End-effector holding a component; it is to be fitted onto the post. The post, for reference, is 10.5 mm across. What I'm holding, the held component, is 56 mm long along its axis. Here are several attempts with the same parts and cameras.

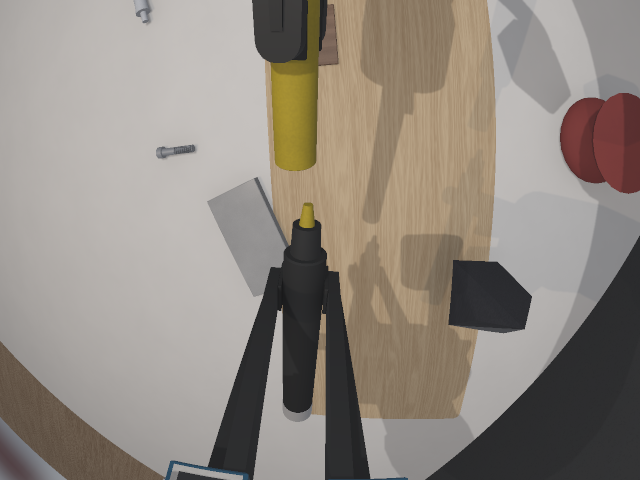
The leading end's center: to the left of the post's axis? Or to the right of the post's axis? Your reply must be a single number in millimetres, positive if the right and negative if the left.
-4.7
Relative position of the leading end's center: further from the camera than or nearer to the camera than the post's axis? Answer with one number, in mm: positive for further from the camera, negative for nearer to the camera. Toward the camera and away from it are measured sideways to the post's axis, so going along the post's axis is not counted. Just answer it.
3.0
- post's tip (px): (308, 204)
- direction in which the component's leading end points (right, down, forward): [-0.02, 0.75, 0.66]

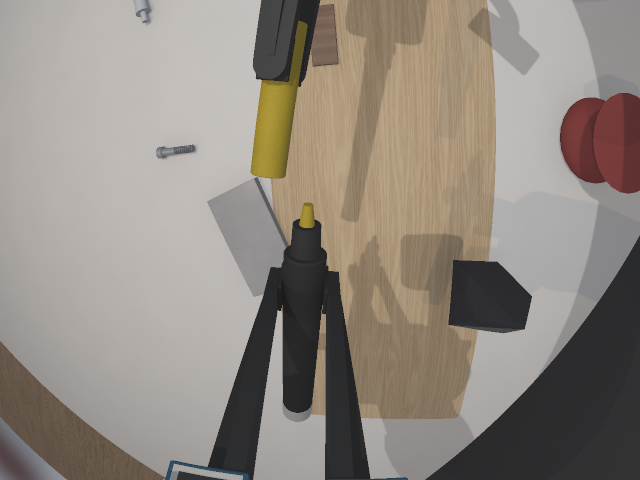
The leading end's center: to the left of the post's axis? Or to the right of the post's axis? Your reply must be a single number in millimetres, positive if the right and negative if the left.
-14.1
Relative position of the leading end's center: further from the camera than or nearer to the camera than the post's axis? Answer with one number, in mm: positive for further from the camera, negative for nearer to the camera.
19.2
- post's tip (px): (308, 204)
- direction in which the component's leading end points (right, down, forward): [-0.15, 0.93, 0.34]

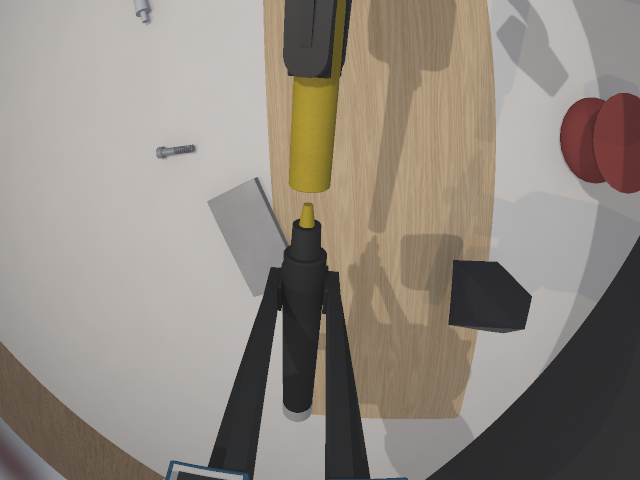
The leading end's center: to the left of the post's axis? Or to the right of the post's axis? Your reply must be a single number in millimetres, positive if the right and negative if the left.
0.0
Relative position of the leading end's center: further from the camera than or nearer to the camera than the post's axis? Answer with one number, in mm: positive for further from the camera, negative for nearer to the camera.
0.0
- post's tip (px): (308, 204)
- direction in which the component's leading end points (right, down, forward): [-0.07, 0.87, 0.50]
